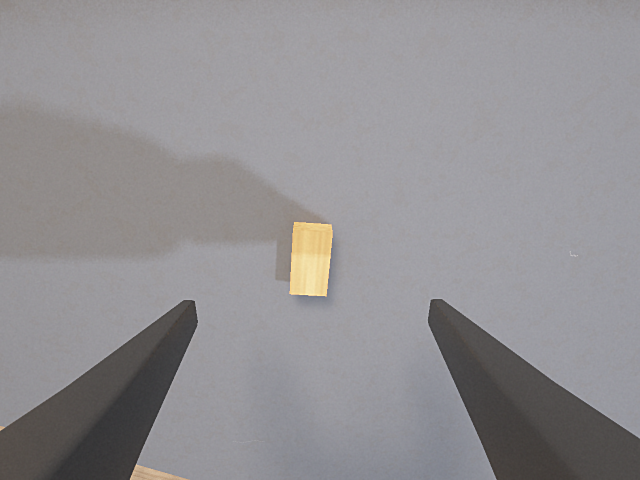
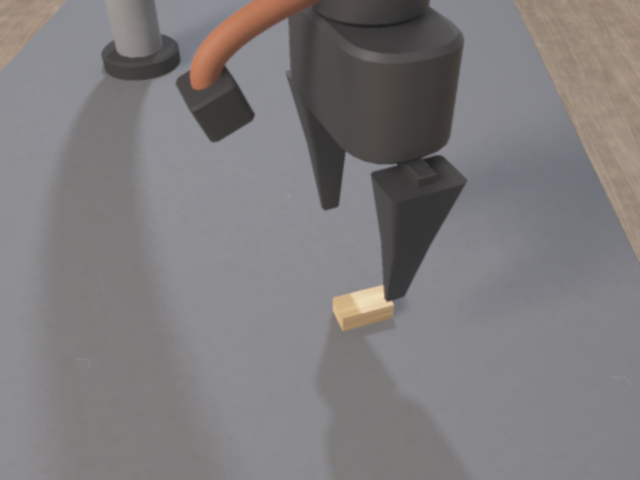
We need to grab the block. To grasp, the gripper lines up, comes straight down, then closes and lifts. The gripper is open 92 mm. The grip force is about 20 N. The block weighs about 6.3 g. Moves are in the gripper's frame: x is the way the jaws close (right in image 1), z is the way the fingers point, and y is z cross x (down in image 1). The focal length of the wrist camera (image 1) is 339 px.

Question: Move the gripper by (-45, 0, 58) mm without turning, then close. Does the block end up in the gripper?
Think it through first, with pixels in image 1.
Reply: Open fingertips: (148, 252) and (315, 251)
Their height above the table: 5 mm
Way in: a finger hits the block at (320, 266).
Answer: No

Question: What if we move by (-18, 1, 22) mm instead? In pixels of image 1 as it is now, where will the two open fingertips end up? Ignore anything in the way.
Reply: (172, 286) and (374, 285)

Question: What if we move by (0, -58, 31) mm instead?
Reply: (202, 149) and (422, 150)

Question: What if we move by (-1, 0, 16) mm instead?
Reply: (206, 291) and (416, 290)

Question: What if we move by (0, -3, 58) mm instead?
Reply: (229, 246) and (396, 246)
